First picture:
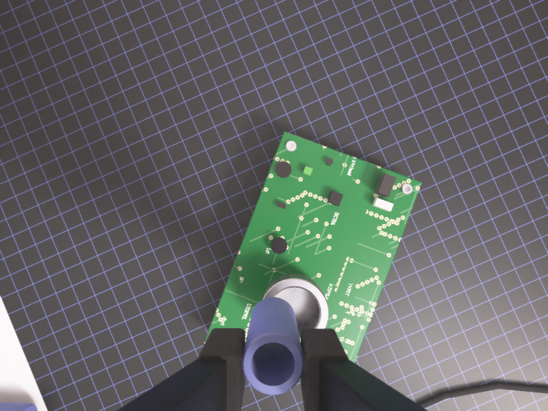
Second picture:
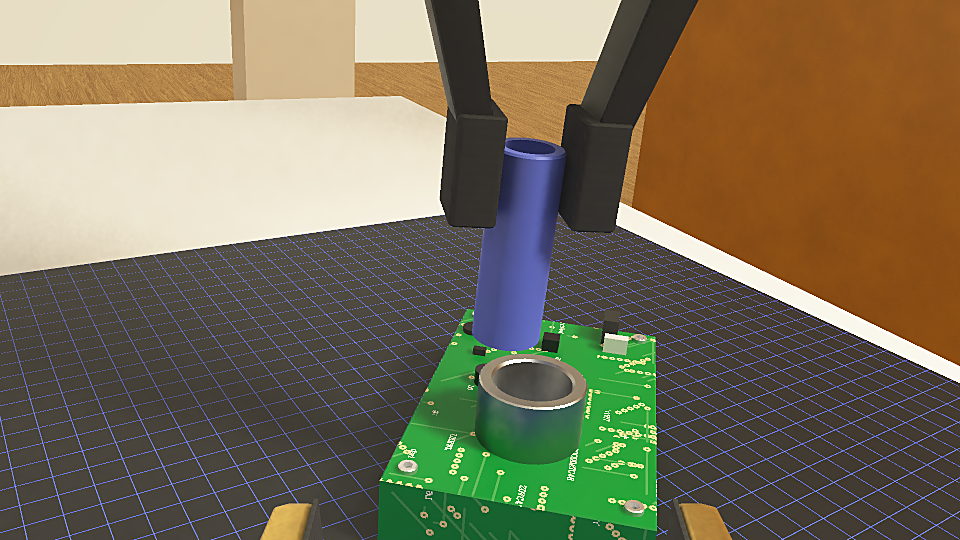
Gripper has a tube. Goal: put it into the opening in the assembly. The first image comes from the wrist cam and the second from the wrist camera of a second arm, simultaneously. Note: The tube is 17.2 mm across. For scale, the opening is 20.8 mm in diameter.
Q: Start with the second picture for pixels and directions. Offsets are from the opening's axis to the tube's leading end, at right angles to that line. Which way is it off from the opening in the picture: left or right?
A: Left
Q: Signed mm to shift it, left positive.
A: -8 mm
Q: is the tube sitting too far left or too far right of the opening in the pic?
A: too far left
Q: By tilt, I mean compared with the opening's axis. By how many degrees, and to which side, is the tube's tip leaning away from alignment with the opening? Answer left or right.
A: 2 degrees, left
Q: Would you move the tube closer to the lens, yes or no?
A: No
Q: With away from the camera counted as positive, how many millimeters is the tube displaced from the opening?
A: -2 mm
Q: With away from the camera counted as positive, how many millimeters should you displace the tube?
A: 2 mm
